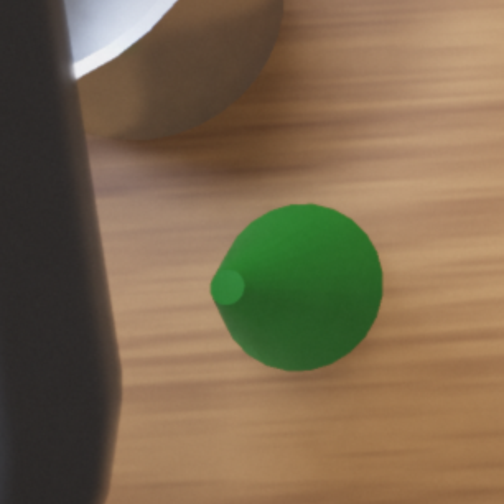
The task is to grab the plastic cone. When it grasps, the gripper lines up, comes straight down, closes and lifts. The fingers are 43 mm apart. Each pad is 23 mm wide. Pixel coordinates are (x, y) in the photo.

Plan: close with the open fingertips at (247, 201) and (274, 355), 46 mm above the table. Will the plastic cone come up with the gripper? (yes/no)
yes
